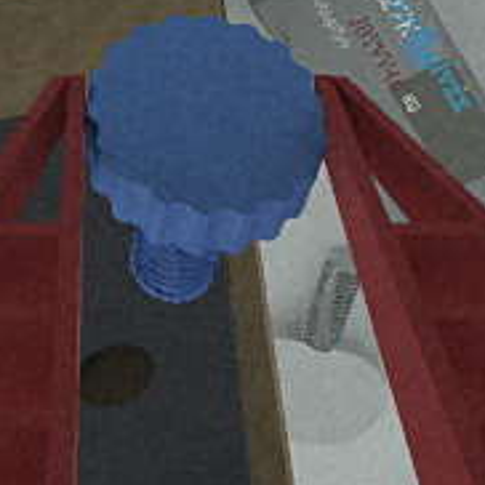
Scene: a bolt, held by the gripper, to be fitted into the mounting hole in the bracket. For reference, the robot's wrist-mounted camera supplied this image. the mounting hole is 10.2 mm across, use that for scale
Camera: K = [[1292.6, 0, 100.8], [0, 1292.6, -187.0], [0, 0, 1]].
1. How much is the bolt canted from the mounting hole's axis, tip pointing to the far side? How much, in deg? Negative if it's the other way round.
+25
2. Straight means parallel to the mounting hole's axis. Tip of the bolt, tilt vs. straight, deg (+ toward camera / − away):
-25°
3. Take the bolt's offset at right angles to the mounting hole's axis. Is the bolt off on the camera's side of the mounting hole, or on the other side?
the camera's side
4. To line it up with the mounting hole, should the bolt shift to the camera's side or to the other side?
the other side
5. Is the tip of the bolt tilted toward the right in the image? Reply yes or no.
no
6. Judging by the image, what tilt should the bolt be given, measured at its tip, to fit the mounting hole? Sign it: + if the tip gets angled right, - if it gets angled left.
14°
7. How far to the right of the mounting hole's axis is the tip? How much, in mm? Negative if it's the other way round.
+10
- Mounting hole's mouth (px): (113, 374)
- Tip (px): (172, 263)
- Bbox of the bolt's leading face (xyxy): [130, 225, 214, 302]
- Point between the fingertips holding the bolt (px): (199, 98)
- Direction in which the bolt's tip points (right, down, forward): [-0.09, 0.75, 0.65]
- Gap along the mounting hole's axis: 19 mm
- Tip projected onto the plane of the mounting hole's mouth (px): (205, 390)
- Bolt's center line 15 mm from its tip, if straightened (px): (143, 152)
